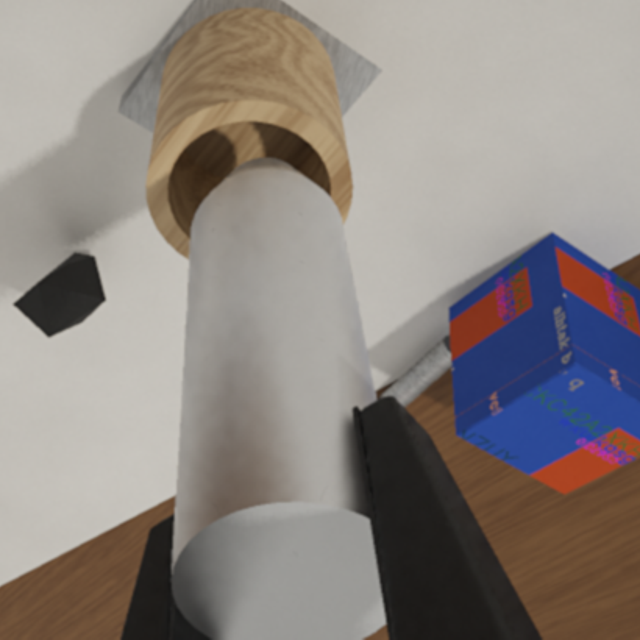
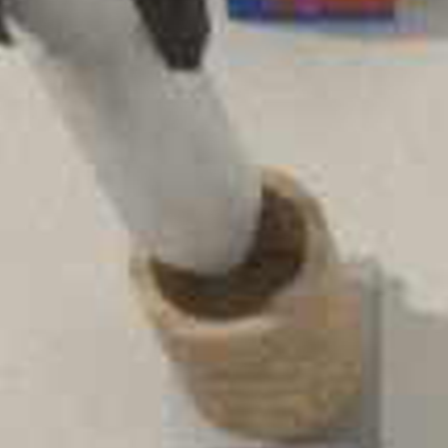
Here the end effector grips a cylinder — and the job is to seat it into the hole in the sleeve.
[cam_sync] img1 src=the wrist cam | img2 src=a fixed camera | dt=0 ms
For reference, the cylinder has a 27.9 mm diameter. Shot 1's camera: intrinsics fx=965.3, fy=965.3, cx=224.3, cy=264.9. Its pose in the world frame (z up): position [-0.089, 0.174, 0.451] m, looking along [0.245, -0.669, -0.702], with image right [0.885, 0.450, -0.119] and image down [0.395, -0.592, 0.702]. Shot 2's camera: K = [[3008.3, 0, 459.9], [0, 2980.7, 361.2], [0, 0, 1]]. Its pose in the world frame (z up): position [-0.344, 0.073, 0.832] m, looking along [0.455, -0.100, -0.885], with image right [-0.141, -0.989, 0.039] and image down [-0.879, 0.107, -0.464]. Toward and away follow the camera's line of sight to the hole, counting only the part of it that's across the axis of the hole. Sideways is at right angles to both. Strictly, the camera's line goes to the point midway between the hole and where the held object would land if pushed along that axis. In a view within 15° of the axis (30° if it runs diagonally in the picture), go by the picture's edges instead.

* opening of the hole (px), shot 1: (249, 194)
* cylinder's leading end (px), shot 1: (263, 192)
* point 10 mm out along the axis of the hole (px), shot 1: (249, 222)
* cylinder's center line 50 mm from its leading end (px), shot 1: (274, 354)
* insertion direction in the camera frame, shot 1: [0.02, -0.59, 0.81]
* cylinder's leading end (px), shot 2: (213, 241)
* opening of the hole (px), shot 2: (228, 251)
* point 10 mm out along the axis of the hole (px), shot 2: (218, 226)
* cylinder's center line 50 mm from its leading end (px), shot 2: (144, 114)
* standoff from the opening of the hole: 1.6 mm
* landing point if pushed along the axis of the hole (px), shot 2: (215, 245)
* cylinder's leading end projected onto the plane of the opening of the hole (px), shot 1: (263, 188)
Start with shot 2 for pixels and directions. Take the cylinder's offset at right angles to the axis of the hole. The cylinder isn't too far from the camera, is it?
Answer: Yes, it is.
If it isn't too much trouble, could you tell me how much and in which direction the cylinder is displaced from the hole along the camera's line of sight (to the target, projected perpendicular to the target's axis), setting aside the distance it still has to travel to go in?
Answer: 2.5 mm away from the camera
